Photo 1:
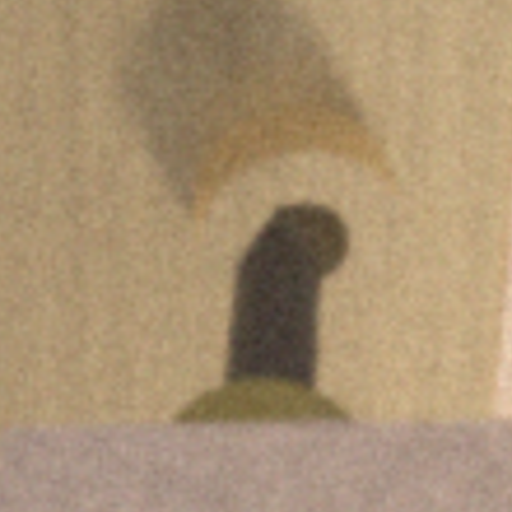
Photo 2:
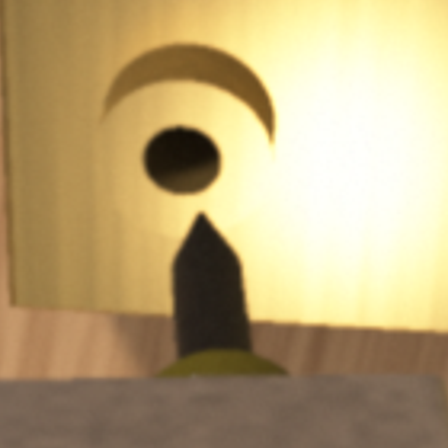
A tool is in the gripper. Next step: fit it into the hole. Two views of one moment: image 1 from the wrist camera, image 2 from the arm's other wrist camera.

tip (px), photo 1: [281, 209]
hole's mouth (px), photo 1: [303, 243]
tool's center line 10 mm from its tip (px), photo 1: [274, 324]
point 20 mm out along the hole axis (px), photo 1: [349, 485]
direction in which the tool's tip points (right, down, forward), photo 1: [0.05, -0.56, 0.83]
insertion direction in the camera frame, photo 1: [-0.08, -0.54, 0.84]
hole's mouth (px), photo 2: [182, 161]
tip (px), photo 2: [201, 215]
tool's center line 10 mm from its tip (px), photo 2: [210, 308]
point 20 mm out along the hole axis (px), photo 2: [148, 357]
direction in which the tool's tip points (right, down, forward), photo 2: [-0.04, -0.54, 0.84]
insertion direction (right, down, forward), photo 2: [0.09, -0.55, 0.83]
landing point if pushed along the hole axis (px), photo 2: [203, 203]
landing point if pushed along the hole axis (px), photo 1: [279, 195]

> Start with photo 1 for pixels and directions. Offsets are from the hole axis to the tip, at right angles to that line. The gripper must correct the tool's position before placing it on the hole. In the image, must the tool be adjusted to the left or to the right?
To the right

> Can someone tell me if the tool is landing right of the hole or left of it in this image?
It's landing left of it.

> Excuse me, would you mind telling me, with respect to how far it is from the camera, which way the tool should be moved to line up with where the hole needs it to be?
Farther from the camera

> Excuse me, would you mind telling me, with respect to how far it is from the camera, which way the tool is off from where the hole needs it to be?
Too near the camera

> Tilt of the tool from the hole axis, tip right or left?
right

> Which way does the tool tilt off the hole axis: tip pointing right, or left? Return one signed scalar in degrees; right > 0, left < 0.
7
